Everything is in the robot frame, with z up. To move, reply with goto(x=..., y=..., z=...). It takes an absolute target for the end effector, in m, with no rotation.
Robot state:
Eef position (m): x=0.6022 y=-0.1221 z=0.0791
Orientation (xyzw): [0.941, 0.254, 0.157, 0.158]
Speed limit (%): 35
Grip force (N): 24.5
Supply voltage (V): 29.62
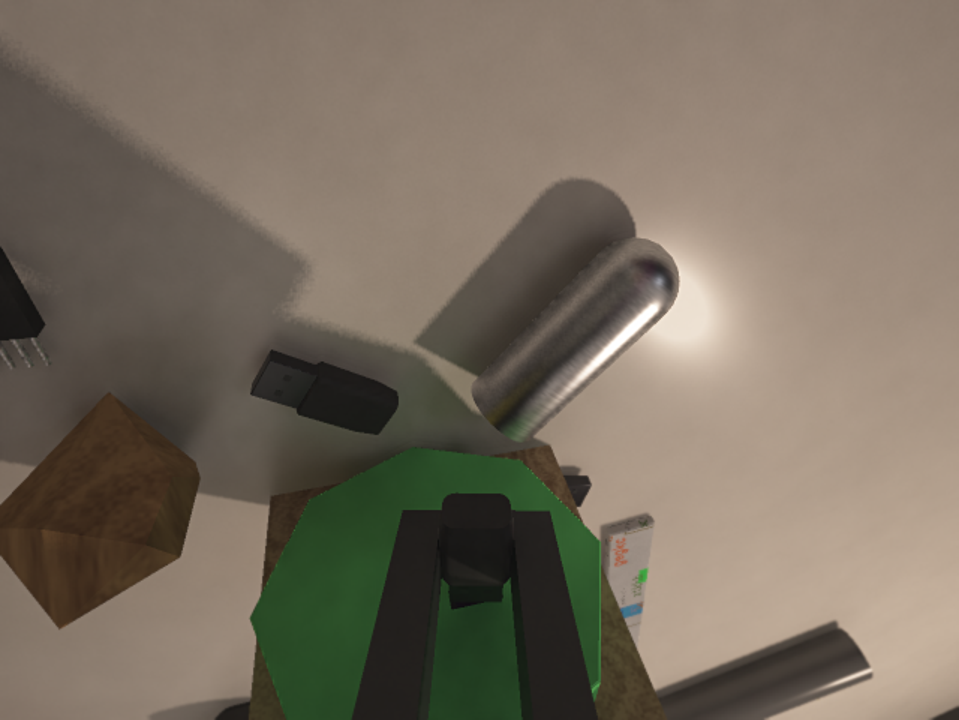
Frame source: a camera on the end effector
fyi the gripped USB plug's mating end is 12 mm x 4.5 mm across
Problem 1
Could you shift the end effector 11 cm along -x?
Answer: goto(x=0.4922, y=-0.1221, z=0.0791)
